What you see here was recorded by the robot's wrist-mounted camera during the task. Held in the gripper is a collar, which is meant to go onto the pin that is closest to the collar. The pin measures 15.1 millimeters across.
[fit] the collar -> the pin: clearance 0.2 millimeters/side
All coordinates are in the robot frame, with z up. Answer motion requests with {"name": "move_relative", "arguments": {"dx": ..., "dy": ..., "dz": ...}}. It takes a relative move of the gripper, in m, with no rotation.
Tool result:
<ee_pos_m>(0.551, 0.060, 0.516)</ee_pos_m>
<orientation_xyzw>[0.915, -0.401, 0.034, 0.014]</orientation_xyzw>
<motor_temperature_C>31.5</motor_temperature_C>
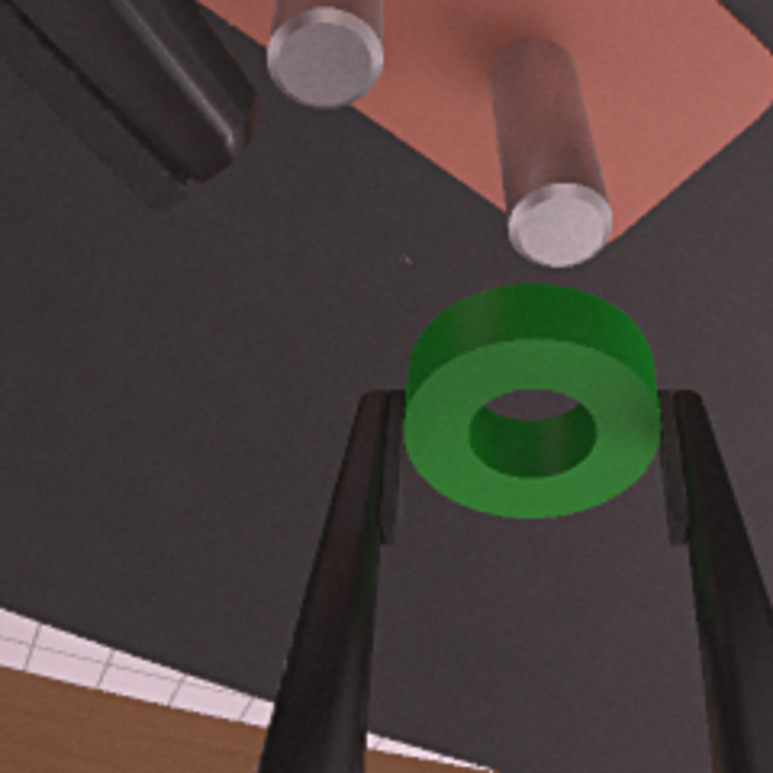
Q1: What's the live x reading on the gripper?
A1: 0.551 m

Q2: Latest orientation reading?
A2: [0.915, -0.401, 0.034, 0.014]

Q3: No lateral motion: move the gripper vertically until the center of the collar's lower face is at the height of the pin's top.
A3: {"name": "move_relative", "arguments": {"dx": 0.000, "dy": 0.000, "dz": -0.030}}

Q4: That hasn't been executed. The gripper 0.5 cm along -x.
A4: {"name": "move_relative", "arguments": {"dx": -0.005, "dy": 0.000, "dz": 0.000}}
